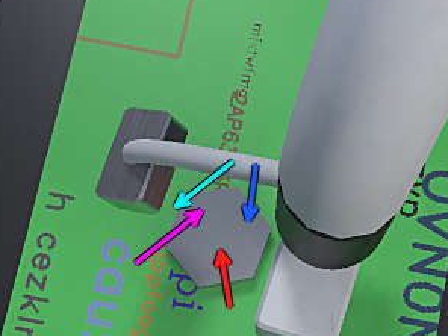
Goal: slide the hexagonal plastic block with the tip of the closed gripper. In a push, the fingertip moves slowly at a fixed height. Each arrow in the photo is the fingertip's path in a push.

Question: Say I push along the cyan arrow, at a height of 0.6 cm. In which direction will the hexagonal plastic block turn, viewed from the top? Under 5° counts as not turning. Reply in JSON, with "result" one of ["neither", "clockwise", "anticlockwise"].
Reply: {"result": "anticlockwise"}
